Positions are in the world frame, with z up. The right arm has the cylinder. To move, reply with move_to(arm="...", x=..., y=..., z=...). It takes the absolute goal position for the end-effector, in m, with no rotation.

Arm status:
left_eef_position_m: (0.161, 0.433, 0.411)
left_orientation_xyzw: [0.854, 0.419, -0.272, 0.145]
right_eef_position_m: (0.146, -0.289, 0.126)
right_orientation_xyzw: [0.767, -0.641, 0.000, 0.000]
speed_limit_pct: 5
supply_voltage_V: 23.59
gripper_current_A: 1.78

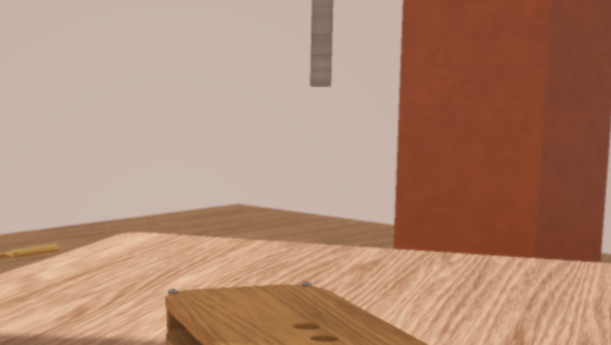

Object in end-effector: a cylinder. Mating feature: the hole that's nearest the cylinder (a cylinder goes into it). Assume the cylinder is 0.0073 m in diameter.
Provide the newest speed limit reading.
5%
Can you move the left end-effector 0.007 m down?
move_to(arm="left", x=0.161, y=0.433, z=0.404)
